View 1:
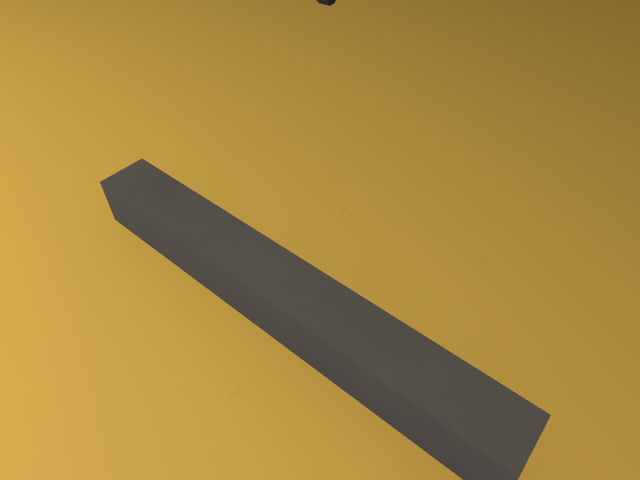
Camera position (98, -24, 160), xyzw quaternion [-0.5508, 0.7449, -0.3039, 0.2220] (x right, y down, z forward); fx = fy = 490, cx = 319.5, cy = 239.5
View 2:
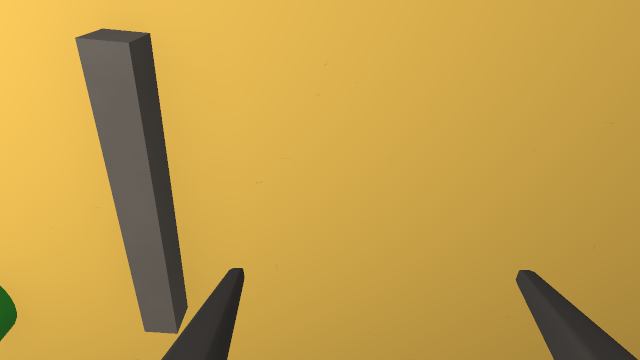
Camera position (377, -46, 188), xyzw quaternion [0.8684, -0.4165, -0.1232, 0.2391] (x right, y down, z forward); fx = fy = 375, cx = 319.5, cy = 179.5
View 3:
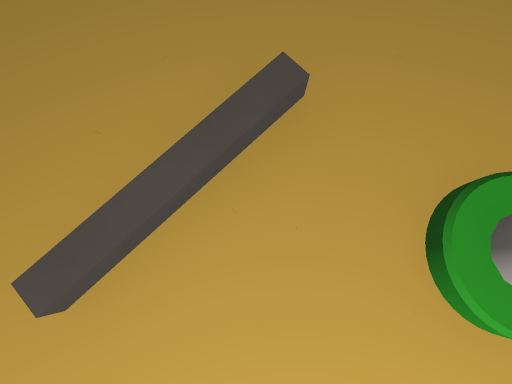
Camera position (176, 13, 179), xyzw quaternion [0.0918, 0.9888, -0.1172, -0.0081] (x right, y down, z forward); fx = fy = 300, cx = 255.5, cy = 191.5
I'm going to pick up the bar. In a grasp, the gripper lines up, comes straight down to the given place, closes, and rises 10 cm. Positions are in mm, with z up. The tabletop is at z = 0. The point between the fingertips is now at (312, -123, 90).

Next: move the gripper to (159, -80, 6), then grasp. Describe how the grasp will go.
It's held firmly, and lifts cleanly.
